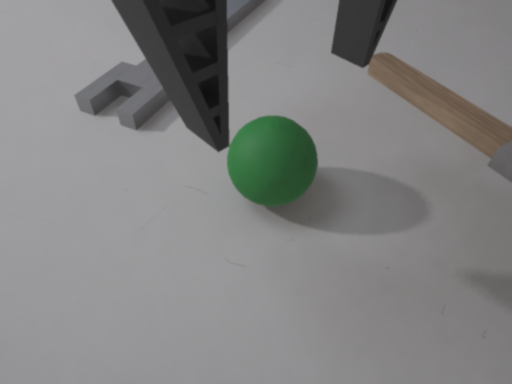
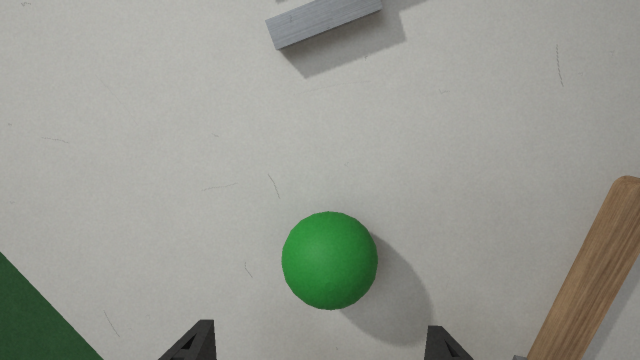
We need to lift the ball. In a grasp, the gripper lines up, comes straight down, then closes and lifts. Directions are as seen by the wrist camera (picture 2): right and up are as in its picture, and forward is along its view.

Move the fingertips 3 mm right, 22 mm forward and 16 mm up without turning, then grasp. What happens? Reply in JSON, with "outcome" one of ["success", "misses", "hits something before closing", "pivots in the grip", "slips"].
{"outcome": "slips"}

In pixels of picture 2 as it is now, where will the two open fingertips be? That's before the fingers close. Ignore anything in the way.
(237, 277) and (418, 282)

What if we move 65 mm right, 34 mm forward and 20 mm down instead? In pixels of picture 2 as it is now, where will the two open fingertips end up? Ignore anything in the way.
(384, 353) and (552, 358)

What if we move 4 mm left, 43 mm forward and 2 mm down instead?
(231, 305) and (390, 309)
